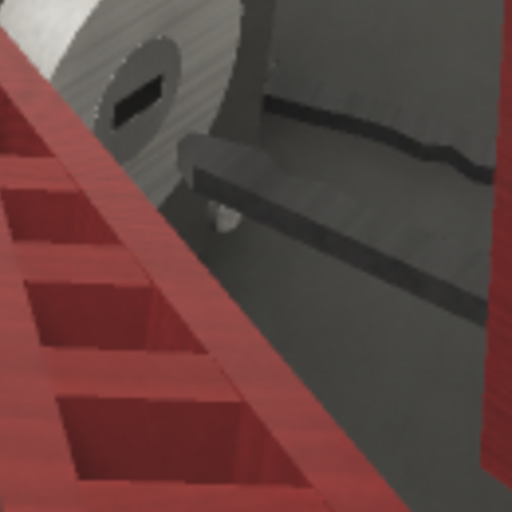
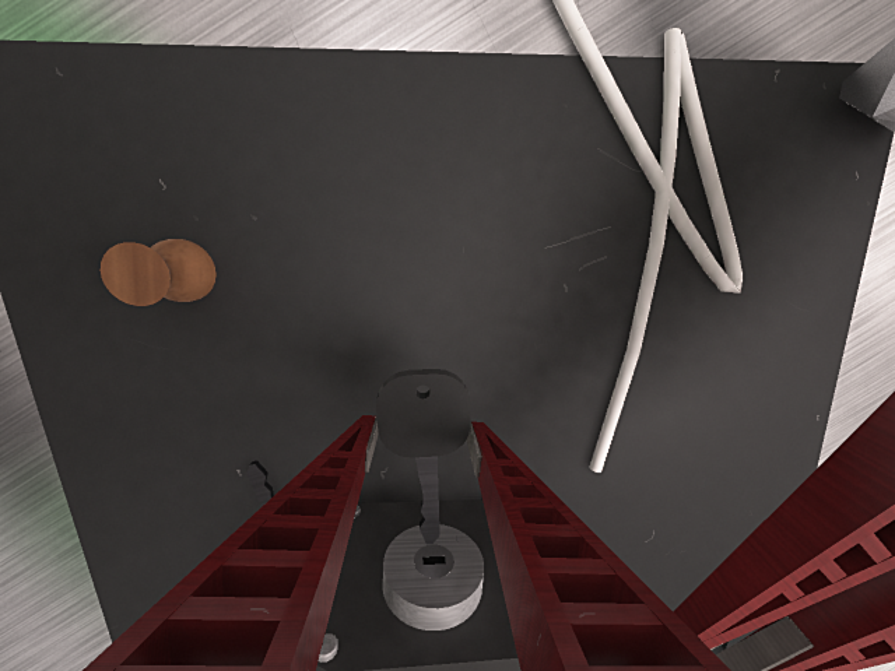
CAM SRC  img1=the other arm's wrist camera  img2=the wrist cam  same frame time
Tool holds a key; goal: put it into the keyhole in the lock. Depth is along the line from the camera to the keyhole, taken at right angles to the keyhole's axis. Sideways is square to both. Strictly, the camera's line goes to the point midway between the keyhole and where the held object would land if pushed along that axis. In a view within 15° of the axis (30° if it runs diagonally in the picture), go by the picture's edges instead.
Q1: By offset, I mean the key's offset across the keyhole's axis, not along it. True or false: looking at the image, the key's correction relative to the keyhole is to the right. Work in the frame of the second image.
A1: True
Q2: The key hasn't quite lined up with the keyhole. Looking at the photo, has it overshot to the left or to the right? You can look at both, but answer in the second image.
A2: It has overshot to the left.
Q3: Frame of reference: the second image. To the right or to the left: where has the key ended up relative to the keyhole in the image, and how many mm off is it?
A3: To the left, 2 mm
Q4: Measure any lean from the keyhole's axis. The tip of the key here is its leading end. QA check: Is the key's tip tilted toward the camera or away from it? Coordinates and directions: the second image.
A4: The tip is tilted 5° away from the camera.
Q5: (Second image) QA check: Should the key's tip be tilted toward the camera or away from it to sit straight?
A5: The tip should be tilted 5° toward the camera.
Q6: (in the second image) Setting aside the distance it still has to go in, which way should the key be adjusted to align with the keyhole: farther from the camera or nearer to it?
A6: Nearer
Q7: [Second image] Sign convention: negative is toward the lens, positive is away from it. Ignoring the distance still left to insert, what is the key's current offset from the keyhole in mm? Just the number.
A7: 3
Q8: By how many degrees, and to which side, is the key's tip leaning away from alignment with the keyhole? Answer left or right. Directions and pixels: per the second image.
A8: 5 degrees, right
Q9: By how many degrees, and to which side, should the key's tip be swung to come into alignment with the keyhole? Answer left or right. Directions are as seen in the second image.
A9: 5 degrees, left
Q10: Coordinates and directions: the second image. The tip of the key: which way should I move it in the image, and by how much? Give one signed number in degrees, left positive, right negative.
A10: 5°
